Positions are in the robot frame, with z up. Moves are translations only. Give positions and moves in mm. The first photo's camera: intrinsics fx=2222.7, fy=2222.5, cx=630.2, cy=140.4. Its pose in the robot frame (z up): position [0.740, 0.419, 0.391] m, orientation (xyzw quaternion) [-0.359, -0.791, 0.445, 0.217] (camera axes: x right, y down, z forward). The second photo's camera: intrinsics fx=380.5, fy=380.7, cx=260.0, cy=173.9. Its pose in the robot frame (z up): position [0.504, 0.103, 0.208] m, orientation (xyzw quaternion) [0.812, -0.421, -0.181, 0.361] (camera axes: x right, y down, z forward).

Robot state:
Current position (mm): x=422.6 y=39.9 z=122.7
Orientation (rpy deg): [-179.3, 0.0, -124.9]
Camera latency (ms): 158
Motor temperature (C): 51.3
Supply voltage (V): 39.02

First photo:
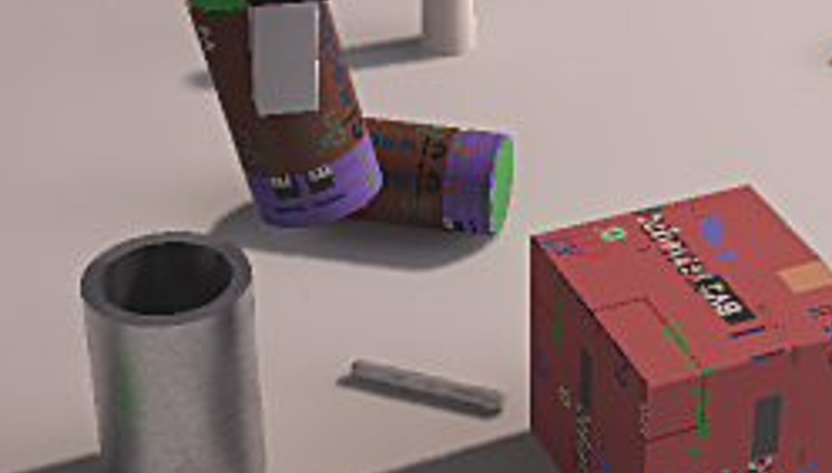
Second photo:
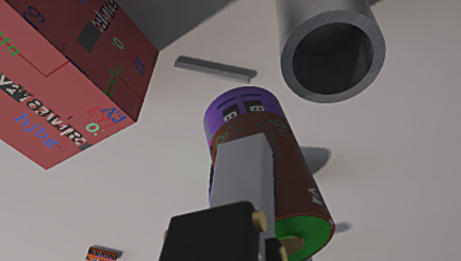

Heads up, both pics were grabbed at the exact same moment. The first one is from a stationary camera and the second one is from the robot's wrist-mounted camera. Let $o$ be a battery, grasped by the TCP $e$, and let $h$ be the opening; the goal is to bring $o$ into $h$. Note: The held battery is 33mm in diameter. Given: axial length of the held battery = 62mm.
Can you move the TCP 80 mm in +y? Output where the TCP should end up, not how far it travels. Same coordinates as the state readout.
x=422.6 y=119.9 z=122.7
